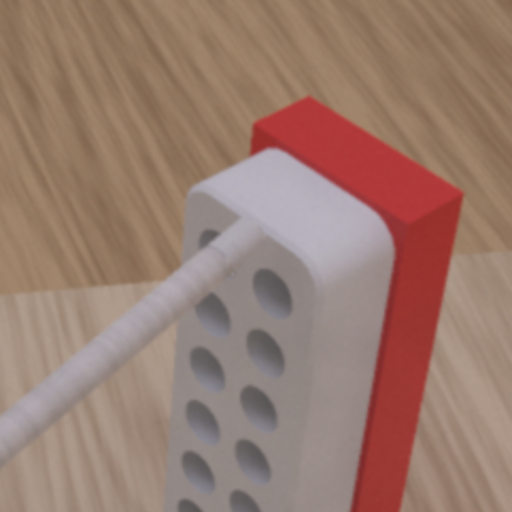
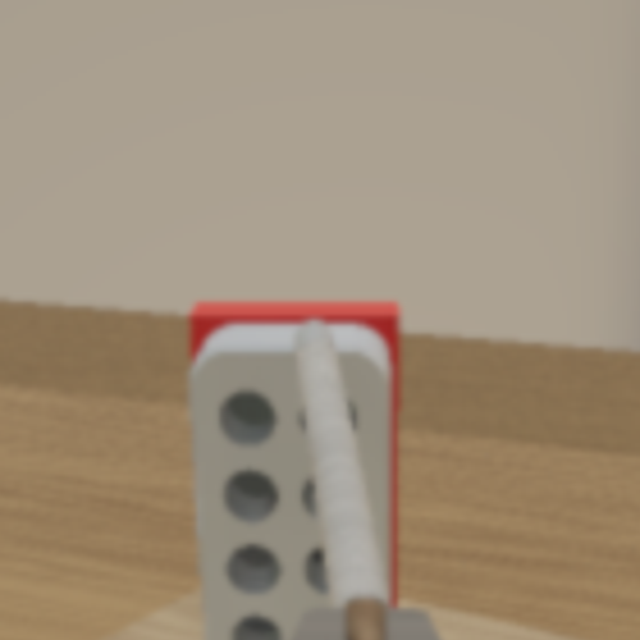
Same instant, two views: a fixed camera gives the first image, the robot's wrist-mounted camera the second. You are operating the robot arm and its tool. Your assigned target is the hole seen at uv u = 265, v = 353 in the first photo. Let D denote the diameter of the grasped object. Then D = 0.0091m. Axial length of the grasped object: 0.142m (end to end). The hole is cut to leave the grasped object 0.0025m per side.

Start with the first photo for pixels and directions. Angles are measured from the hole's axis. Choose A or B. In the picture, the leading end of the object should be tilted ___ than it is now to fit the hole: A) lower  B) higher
A

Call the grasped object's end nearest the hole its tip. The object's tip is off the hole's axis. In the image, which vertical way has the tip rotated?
Up

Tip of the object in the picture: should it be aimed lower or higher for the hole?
lower

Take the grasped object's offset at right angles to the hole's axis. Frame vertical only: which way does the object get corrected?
Toward the bottom

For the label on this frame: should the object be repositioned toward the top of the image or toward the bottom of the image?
Bottom

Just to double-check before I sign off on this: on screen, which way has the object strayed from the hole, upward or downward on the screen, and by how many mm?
Upward, 28.1 mm

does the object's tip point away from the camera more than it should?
no

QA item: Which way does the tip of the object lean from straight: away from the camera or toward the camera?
The tip leans 3.4° toward the camera.

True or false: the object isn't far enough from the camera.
True

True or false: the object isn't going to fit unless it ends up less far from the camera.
False

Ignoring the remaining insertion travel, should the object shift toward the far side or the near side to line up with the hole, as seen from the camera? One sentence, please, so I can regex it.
It should shift toward the far side.
